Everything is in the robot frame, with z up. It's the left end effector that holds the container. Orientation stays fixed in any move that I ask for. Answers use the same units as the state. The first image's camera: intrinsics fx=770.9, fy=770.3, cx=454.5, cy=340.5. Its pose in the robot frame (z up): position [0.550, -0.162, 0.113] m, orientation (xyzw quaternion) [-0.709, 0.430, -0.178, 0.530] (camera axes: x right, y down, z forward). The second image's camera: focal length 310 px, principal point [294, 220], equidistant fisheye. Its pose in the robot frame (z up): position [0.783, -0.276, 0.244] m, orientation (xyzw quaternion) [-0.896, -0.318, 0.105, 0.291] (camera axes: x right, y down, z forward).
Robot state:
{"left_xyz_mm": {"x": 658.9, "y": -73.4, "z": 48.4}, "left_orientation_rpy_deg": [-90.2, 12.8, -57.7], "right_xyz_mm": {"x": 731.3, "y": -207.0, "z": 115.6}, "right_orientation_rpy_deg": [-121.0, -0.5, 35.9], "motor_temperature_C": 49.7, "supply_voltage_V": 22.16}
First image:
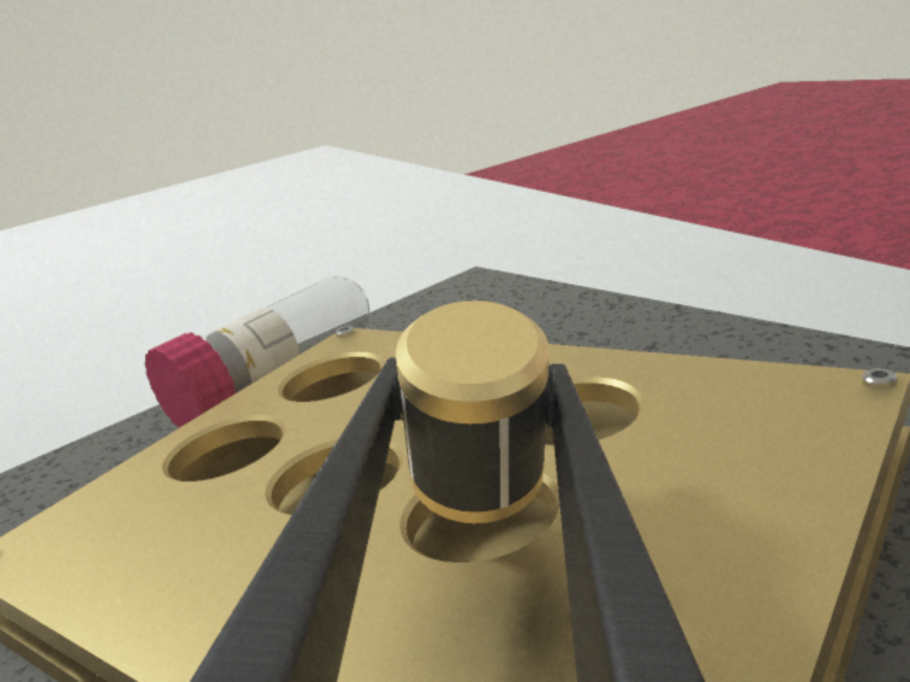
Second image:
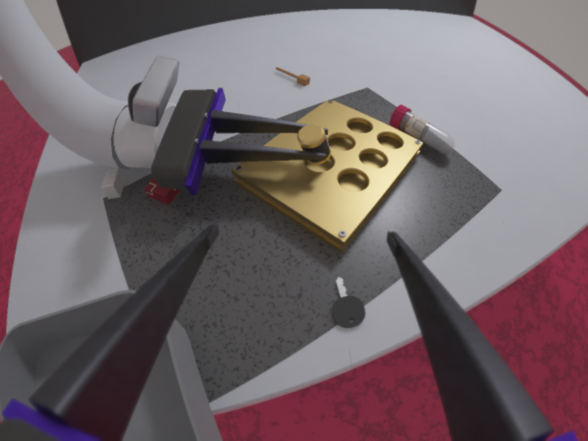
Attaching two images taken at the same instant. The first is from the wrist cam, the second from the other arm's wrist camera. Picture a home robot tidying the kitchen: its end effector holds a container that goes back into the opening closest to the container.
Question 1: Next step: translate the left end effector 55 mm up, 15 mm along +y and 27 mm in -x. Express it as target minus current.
{"x": -27.0, "y": 15.0, "z": 55.0}
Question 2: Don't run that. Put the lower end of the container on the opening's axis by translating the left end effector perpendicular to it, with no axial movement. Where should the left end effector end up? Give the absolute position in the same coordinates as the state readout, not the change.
{"x": 659.0, "y": -71.9, "z": 48.4}
